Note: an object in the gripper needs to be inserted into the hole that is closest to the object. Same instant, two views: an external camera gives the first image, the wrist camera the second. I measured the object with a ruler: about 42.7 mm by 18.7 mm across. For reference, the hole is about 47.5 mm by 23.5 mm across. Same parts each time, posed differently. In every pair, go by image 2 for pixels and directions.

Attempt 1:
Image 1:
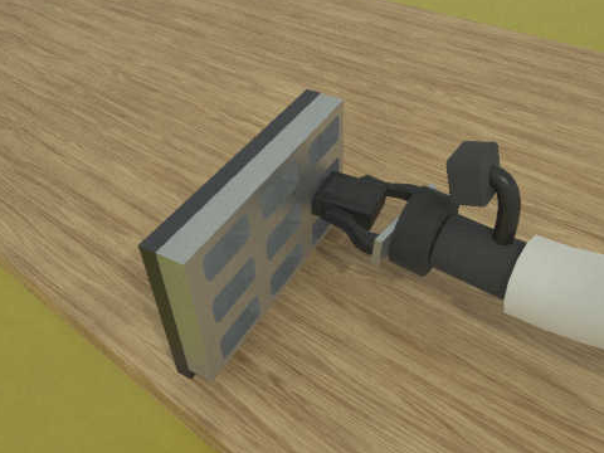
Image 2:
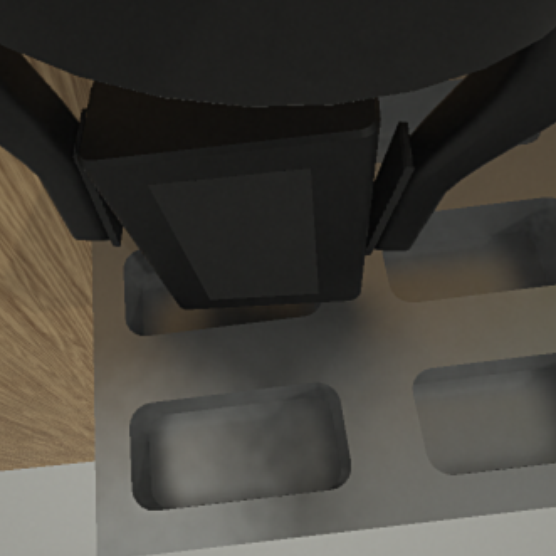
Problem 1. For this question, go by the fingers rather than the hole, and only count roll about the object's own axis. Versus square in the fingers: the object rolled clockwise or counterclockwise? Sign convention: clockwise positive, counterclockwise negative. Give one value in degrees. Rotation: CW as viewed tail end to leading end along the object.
+0.4
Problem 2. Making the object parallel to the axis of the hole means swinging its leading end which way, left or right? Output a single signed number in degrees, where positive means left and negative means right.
+6.2
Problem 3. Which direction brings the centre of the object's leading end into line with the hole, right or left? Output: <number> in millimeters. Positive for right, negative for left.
-11.3
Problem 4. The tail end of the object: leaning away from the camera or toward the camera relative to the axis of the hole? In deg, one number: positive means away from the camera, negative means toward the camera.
+4.7
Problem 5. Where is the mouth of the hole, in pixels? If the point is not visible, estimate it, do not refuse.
[220, 281]

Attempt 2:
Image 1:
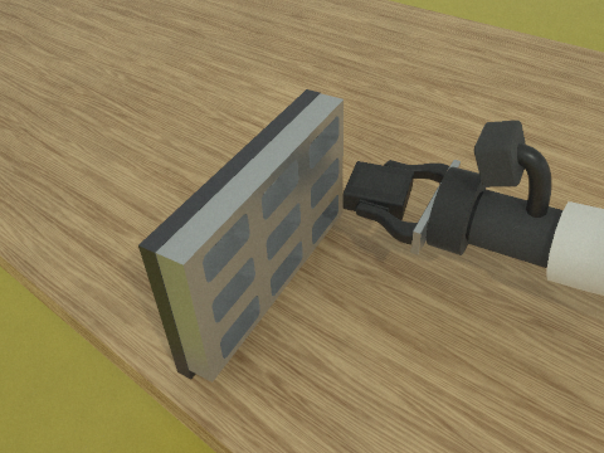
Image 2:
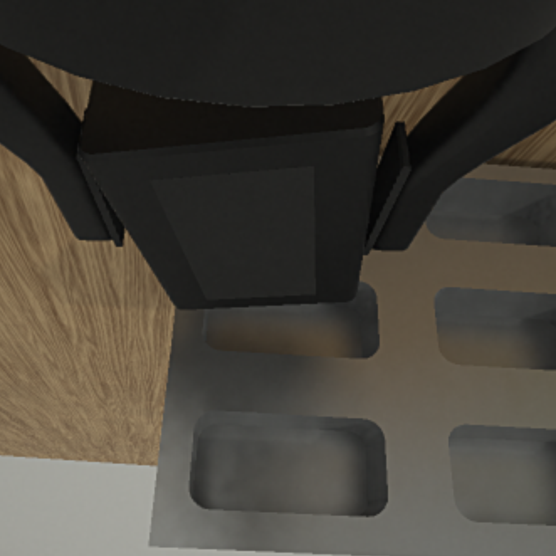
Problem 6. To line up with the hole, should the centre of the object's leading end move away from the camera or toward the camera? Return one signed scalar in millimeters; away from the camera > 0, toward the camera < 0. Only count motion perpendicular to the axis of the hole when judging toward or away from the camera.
-0.2
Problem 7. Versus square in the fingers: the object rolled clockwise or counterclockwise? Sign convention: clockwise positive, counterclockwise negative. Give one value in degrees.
+0.1
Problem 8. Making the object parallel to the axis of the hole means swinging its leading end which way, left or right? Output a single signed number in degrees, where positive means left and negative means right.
+10.8
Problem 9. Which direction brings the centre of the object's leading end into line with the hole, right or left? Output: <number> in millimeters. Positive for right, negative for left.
+9.5
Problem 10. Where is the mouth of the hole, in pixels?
[292, 314]

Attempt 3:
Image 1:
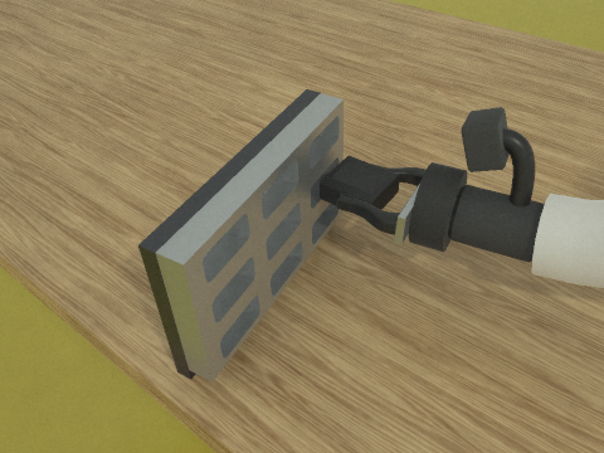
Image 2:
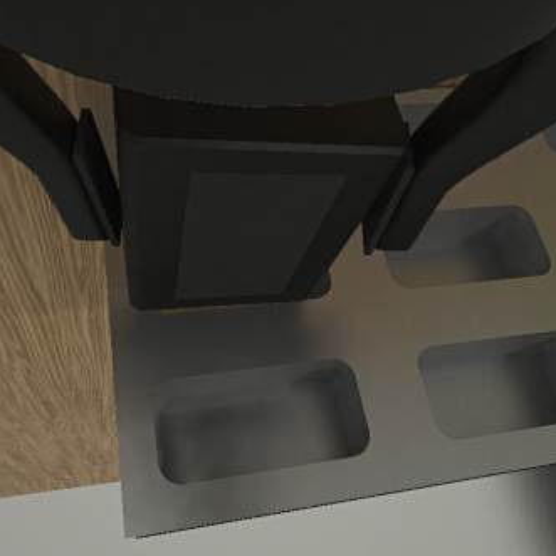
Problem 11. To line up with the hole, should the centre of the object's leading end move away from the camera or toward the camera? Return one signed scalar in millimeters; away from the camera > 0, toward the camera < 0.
+5.9
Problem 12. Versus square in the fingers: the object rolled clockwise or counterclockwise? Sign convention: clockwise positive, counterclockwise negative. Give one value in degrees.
-11.2
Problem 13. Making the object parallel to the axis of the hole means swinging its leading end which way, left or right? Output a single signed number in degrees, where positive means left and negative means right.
-6.4
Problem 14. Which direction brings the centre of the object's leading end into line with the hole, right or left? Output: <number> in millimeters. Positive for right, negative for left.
+3.6
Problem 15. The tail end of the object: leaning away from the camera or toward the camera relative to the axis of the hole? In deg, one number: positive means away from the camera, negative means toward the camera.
+1.6
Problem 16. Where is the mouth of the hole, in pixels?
[235, 264]

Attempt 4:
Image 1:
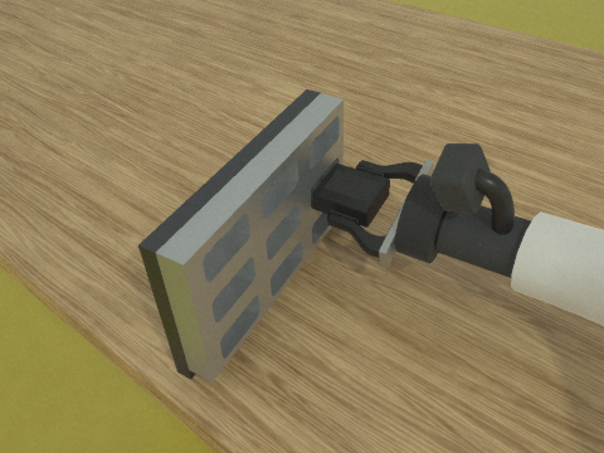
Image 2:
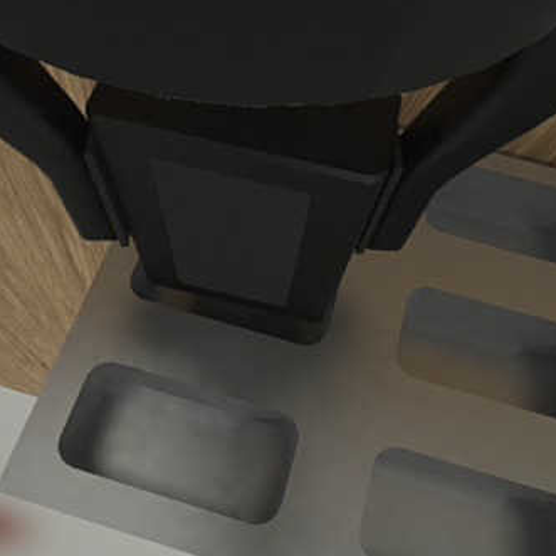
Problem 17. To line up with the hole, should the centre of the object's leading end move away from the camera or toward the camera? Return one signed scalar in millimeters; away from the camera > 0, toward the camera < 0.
-2.0
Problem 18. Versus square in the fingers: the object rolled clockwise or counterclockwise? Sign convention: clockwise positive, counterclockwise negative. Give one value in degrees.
+13.1
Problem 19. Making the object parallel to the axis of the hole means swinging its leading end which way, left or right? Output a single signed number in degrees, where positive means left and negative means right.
0.0
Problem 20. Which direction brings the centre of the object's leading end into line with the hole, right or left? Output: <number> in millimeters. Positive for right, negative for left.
-1.4
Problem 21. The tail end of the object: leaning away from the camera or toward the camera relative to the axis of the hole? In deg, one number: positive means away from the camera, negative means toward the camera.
0.0
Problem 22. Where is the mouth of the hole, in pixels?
[236, 278]
